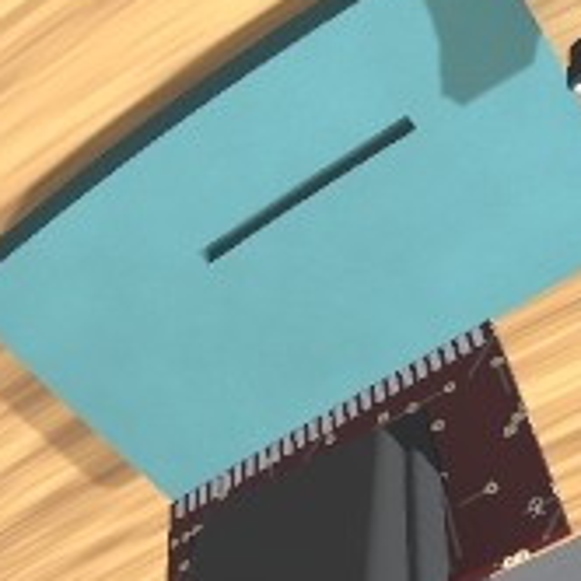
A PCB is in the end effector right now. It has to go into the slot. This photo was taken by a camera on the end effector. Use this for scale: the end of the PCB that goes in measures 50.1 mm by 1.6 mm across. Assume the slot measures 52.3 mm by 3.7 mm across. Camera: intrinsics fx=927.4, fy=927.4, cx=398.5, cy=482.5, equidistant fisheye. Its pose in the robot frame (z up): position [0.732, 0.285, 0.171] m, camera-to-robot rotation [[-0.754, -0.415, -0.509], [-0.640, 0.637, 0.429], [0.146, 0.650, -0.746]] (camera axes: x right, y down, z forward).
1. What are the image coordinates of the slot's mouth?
[304, 190]
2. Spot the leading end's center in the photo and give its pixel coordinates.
[322, 419]
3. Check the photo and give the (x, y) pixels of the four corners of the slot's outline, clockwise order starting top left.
[197, 252], [407, 114], [416, 129], [208, 265]
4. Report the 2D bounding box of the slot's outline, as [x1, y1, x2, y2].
[197, 114, 416, 265]
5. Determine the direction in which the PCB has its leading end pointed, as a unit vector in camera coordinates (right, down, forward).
[-0.14, -0.68, 0.72]
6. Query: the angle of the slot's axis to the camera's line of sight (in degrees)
23°
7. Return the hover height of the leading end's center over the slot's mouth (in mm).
83 mm
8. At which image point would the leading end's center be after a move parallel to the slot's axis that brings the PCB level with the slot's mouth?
[291, 177]
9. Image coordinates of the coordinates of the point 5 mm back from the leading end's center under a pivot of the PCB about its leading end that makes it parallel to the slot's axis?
[325, 442]
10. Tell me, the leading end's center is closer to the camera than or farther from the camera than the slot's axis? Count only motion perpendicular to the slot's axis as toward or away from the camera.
closer
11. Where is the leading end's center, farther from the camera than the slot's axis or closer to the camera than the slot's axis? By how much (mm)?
closer, 3 mm
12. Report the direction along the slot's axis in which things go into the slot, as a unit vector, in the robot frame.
[0.00, 0.00, -1.00]
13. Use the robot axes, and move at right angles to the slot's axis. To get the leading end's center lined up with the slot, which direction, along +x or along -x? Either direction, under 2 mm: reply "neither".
-x
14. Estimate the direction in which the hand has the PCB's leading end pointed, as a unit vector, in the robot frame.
[0.02, -0.04, -1.00]
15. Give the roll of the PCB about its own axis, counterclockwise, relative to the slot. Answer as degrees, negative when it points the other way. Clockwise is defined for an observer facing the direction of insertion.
0
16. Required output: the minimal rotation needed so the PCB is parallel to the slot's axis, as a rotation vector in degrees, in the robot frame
[2, 1, 0]
